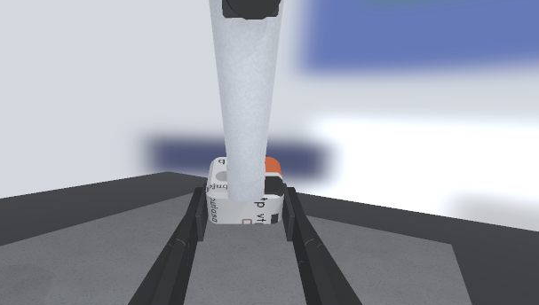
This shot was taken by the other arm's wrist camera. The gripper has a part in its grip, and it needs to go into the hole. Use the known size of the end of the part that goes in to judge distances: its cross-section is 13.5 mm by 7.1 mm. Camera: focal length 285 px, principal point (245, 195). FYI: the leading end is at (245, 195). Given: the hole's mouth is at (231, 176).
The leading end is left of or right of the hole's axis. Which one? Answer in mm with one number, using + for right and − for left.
5.4

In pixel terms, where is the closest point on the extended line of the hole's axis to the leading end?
(231, 168)

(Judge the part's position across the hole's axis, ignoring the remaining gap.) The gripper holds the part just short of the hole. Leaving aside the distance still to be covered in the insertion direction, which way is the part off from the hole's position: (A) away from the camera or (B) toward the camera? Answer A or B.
B

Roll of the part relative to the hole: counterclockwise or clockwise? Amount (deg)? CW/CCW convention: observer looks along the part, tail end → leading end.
8° counterclockwise

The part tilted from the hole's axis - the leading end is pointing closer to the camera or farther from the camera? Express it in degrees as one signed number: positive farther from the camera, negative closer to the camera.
0

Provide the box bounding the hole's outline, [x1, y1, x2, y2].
[215, 171, 248, 181]

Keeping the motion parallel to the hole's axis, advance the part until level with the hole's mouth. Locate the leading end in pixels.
(245, 203)

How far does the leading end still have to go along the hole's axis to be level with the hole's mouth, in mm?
3.7 mm

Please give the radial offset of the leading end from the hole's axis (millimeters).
19.1
